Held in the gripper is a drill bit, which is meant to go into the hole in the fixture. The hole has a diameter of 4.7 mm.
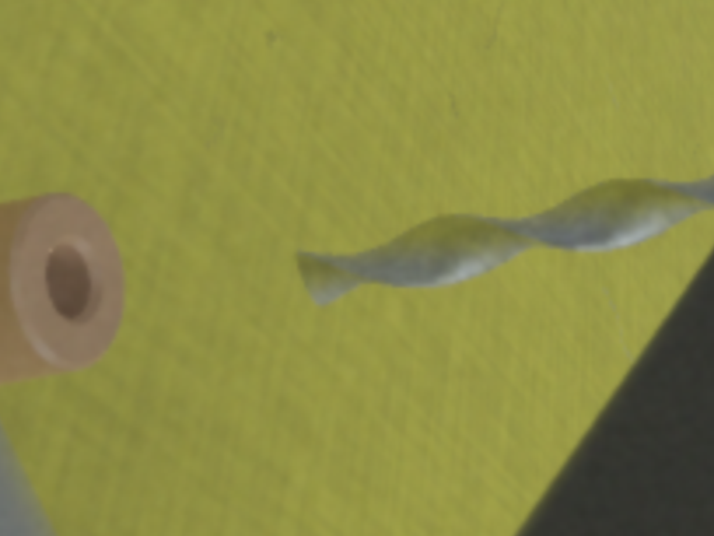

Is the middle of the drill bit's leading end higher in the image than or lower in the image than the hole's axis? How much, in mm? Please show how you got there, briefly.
Leading end at [310, 278], hole at [75, 279]
Gap along the axis ≈ 15.2 mm
Pushed straight in, it lands at [78, 322]
Its miss has a component of 42.7 px toward the bottom of the picture
Scale that way ≈ 16.04 px/mm
Offset = 42.7 / 16.04 = 2.7 mm
So: 2.7 mm lower

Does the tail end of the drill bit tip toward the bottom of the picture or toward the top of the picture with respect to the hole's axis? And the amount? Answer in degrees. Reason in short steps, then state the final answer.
Leading end at [310, 278]
20 mm back along its center line: [625, 211]
If it were straight, that would be at [622, 220]
The difference has a component of 8.4 px toward the top of the picture
At about 16.34 px/mm, that's 8.4 / 16.34 = 0.5 mm
Its tail end leans asin(0.5 / 20) = 1° that way, so its leading end points toward the bottom of the picture
So: 1° up

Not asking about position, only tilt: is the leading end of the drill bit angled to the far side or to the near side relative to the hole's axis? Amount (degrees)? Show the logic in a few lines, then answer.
If it were straight, the drill bit would be seen about 63° from end-on
It's seen about 66° from end-on
Its tail end leans 66 - 63 = 3° to the far side, so its leading end points to the near side
So: 3° to the near side

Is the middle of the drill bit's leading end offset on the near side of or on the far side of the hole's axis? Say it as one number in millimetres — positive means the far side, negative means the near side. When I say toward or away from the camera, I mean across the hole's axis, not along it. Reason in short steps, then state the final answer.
Leading end at [310, 278], hole at [75, 279]
Gap along the axis ≈ 15.2 mm
Pushed straight in, it lands at [78, 322]
Its miss has a component of 2.7 px to the near side
Scale that way ≈ 9.94 px/mm
Offset = 2.7 / 9.94 = 0.3 mm
So: -0.3

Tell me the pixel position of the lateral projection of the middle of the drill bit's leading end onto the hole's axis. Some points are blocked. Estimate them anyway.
[305, 235]
